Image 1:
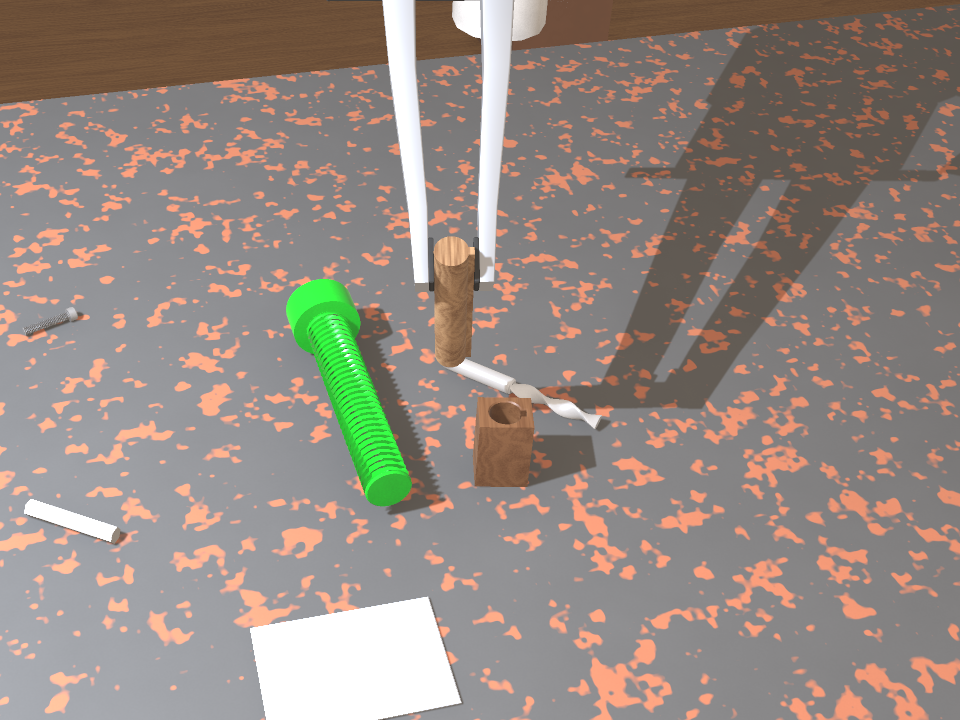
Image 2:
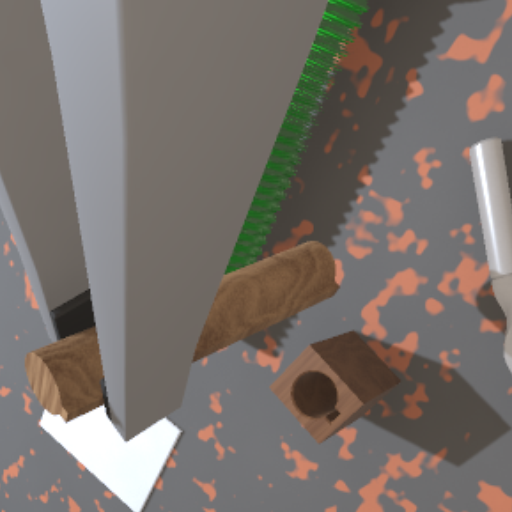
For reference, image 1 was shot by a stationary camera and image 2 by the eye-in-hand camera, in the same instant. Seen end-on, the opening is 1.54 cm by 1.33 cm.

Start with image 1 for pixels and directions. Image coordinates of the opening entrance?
(505, 412)

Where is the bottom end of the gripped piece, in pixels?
(450, 353)

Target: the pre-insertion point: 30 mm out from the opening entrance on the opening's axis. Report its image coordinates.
(511, 356)

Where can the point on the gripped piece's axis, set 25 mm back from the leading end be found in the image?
(450, 324)

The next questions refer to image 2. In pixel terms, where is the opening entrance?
(314, 395)

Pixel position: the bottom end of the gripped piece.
(315, 267)

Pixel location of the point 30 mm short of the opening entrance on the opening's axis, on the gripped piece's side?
(264, 419)

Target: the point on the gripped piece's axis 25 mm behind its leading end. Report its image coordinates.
(244, 297)

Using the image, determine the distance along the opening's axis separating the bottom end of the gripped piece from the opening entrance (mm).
7.8

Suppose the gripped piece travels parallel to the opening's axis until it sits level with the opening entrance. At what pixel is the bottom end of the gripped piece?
(327, 265)

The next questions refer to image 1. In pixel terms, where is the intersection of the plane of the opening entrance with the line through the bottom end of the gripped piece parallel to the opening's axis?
(449, 368)

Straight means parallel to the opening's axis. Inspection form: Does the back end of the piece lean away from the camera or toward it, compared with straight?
The back end leans 22° toward the camera.

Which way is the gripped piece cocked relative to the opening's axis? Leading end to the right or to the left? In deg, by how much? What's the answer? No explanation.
1° right

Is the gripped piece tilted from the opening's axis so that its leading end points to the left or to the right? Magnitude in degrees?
1° right

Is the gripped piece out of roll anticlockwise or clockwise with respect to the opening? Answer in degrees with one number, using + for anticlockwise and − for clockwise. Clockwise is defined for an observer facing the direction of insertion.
0

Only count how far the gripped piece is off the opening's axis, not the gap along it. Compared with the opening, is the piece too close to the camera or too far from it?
Too far

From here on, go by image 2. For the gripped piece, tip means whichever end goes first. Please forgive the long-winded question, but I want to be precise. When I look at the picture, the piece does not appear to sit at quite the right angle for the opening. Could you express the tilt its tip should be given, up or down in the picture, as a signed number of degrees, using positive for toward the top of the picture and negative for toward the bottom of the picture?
-7°

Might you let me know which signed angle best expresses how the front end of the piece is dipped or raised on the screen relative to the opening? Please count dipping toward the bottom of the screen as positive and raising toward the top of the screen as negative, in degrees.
-7°
